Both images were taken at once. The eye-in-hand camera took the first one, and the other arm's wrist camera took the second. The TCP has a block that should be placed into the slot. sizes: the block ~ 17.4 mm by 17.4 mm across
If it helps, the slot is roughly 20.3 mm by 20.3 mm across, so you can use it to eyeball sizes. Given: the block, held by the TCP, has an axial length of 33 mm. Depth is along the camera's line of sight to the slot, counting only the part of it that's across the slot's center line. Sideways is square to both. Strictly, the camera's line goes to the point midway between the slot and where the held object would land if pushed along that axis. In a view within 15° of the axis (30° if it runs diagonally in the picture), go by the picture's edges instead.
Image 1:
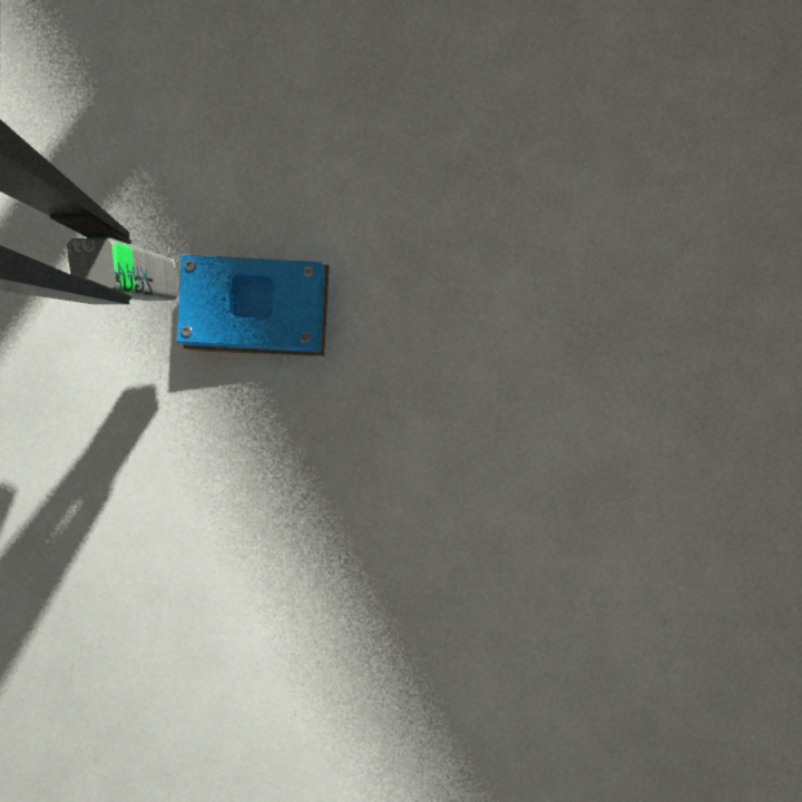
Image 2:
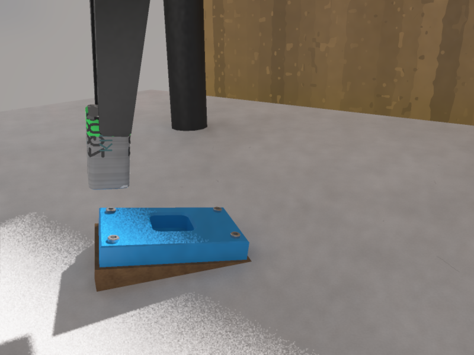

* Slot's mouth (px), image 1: (250, 295)
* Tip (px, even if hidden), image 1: (157, 279)
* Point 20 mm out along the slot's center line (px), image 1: (231, 283)
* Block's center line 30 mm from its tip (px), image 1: (99, 266)
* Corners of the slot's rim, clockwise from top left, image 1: (229, 273), (272, 275), (270, 318), (227, 315)
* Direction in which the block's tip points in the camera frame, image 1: [0.05, -0.15, 0.99]
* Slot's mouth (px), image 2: (171, 221)
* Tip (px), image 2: (108, 180)
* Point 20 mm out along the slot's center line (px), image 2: (175, 183)
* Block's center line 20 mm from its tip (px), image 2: (108, 140)
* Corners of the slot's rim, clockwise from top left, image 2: (148, 213), (187, 212), (196, 229), (153, 230)
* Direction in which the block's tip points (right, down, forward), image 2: [-0.14, 0.89, 0.44]
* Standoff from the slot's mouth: 20.9 mm
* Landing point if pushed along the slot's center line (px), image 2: (106, 222)
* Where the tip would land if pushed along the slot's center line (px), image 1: (185, 293)
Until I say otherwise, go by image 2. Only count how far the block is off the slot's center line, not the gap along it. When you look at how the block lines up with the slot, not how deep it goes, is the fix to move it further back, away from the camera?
Yes
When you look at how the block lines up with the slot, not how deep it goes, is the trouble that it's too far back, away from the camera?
No
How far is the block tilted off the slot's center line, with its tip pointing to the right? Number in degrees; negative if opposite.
1
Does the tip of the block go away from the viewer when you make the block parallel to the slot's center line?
No
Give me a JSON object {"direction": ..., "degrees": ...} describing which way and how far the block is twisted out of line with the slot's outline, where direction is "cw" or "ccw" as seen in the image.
{"direction": "ccw", "degrees": 3}
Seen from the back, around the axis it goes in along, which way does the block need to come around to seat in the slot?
Clockwise
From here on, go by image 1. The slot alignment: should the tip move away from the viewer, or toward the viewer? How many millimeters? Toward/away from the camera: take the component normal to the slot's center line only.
Toward, 27.4 mm
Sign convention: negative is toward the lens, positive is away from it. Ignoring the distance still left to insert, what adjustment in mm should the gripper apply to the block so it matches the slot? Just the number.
-27.4
